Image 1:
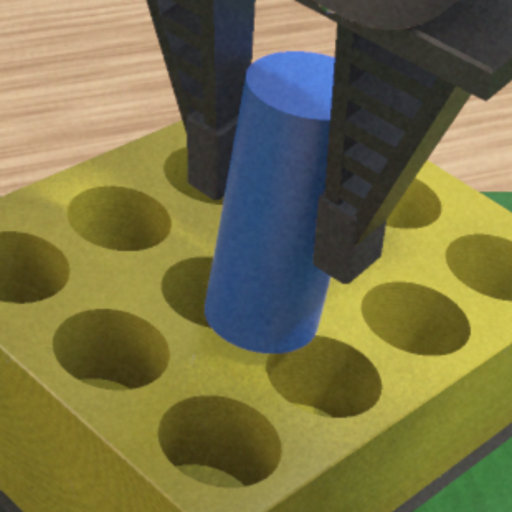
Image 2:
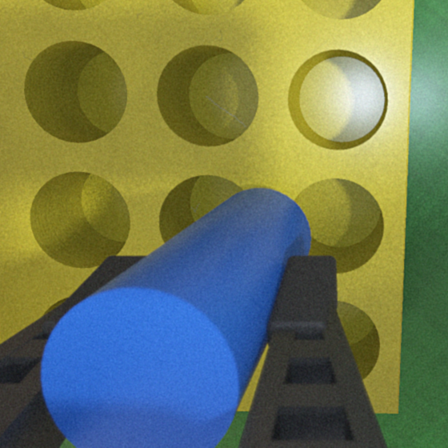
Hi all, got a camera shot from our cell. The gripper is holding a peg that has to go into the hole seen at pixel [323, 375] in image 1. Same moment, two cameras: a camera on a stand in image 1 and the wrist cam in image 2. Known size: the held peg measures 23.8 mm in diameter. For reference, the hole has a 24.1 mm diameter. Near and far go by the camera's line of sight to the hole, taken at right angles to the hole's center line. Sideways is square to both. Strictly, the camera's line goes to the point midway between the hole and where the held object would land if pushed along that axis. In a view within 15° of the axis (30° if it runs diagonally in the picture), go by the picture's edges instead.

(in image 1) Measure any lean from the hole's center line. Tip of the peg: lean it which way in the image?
Left
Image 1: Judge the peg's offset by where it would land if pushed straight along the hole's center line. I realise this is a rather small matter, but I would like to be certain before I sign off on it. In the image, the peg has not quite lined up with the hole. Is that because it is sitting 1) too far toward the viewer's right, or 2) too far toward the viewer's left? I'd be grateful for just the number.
2
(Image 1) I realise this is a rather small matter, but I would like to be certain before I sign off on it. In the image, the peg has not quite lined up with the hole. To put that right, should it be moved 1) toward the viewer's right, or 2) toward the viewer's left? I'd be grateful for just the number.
1
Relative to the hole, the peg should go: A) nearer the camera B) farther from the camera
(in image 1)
A
